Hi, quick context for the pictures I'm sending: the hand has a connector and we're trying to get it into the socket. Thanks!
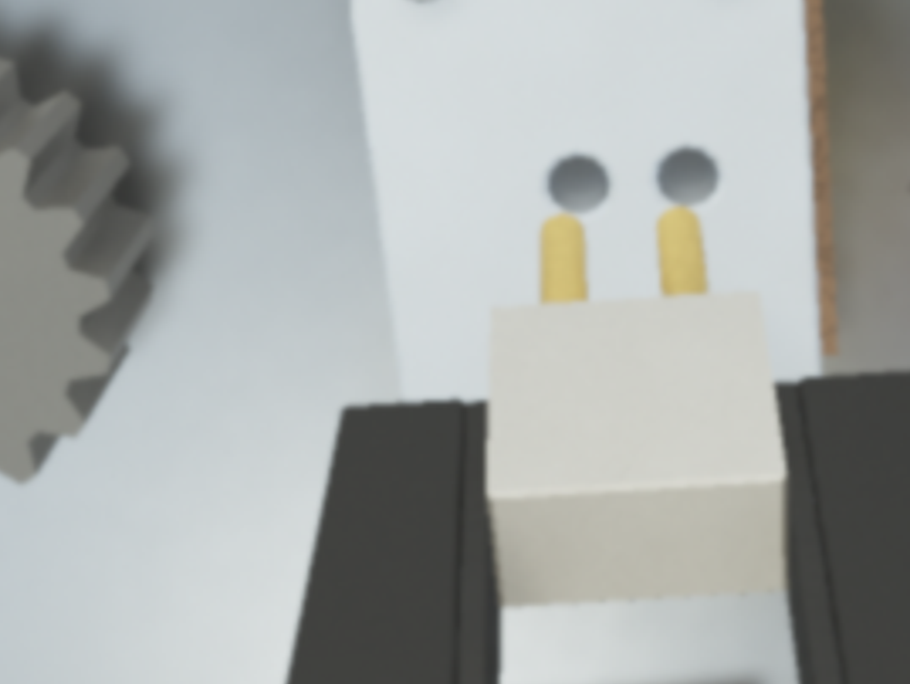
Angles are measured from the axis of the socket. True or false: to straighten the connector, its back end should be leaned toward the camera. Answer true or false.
true
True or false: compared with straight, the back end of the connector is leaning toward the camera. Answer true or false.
false
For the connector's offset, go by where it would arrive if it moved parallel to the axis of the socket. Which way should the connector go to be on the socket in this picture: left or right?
right
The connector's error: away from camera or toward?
Toward the camera.
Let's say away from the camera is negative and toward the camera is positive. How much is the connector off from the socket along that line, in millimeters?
+0.7 mm
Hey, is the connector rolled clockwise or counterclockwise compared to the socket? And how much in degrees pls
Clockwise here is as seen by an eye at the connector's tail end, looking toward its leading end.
clockwise, 2°
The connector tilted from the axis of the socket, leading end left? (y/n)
yes
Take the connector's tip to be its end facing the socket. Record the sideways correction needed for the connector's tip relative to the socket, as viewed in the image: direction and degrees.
Right, 4°
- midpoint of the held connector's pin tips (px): (620, 229)
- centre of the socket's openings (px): (633, 183)
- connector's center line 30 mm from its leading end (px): (638, 512)
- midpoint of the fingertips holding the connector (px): (634, 450)
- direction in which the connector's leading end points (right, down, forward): [-0.02, -0.58, 0.81]
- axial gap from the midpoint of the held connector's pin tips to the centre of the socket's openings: 10.2 mm
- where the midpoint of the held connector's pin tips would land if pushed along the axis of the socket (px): (623, 174)
